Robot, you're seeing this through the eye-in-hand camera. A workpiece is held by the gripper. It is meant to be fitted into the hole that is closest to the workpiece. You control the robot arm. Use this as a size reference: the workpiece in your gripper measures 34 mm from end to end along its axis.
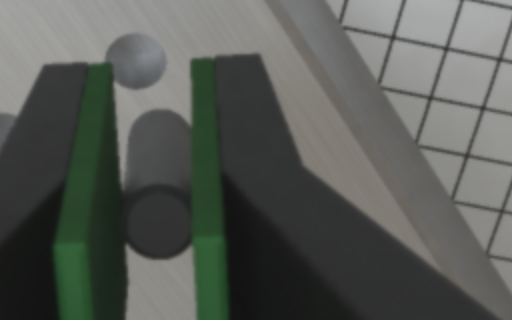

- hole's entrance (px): (135, 61)
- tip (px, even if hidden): (160, 138)
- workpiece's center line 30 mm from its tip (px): (159, 212)
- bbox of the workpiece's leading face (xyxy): [135, 113, 186, 163]
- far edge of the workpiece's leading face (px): (159, 163)
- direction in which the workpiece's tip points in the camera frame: [-0.02, -0.24, 0.97]
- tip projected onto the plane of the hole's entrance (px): (164, 60)
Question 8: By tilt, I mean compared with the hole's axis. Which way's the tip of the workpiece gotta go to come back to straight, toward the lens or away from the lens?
Toward
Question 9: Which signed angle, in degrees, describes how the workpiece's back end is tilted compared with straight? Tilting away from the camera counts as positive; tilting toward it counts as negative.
-14°
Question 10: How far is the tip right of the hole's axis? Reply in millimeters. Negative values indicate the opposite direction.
+3.5
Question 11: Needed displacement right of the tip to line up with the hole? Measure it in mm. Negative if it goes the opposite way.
-3.5
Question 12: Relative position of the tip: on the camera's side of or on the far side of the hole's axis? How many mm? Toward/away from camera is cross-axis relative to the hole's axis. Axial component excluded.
camera's side, 0.4 mm
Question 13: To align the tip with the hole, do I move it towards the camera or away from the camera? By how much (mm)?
away, 0.4 mm
